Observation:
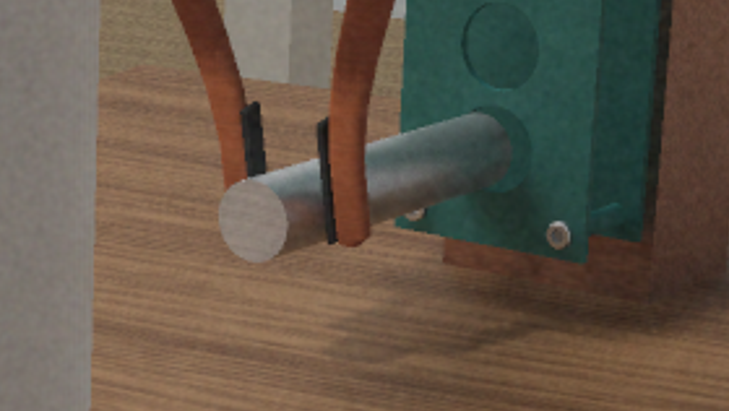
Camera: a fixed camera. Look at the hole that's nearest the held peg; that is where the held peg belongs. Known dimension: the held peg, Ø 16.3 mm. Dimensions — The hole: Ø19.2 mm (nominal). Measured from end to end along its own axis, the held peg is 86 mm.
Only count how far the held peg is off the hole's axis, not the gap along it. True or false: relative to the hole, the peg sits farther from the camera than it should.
True

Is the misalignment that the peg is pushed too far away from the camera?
Yes

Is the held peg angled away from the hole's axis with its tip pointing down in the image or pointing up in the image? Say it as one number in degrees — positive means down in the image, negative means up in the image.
0

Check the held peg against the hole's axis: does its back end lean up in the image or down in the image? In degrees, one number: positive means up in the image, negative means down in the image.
0

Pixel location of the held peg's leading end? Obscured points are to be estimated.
(478,150)

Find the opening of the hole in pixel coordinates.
(493,149)

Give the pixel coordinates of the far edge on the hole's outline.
(457,160)

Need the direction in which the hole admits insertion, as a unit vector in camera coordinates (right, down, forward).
[0.57, -0.26, 0.78]

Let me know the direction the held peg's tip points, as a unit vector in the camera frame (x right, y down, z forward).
[0.57, -0.26, 0.78]

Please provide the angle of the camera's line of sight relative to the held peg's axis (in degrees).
32°

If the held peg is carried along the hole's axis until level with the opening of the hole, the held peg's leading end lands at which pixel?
(482,149)

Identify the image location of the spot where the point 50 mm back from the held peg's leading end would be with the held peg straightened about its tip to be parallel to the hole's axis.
(353,189)
